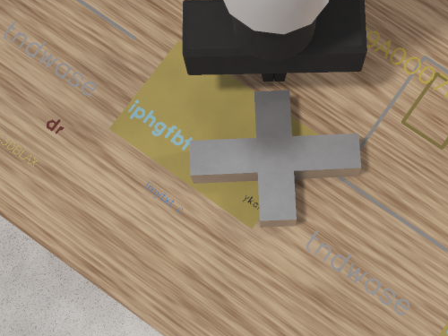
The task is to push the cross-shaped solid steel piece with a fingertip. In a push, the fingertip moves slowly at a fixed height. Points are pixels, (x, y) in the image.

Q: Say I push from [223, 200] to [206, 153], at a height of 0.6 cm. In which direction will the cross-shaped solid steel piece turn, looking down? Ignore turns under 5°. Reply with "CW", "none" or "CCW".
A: CW
